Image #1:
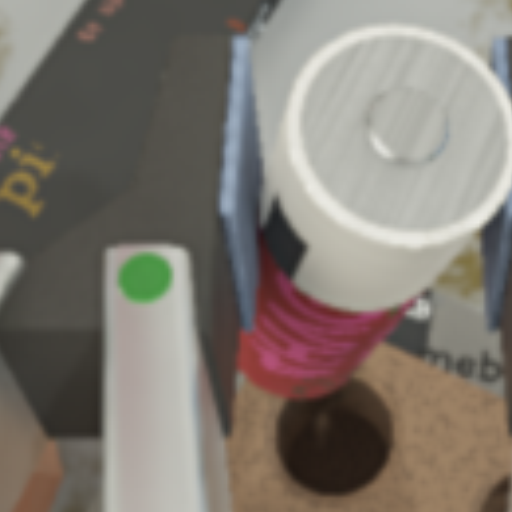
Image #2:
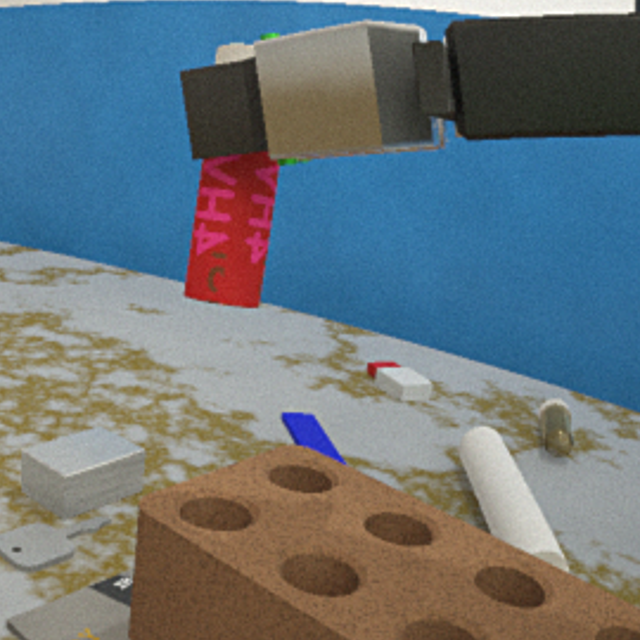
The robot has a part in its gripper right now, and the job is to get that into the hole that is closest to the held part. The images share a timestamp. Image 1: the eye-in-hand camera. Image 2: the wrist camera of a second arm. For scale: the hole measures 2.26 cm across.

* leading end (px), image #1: (297, 323)
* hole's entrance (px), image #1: (334, 432)
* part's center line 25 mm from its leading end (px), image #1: (325, 272)
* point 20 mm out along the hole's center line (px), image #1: (331, 413)
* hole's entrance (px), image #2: (216, 508)
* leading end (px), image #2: (221, 302)
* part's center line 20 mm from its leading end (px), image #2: (231, 230)
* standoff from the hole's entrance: 65.0 mm
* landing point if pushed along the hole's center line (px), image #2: (198, 509)
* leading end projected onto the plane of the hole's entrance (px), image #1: (316, 406)
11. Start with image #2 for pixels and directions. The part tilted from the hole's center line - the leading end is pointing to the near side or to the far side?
near side
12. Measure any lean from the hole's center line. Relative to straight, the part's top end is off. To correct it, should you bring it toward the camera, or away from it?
toward
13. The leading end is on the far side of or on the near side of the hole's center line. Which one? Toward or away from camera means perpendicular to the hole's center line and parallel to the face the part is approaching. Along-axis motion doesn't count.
near side
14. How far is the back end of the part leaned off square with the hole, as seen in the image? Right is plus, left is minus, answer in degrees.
3°
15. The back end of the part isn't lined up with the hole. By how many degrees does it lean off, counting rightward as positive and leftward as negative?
+3°
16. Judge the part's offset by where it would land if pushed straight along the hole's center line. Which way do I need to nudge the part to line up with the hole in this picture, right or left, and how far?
Right, 5.5 mm
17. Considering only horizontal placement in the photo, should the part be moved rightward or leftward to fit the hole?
It should be moved rightward.
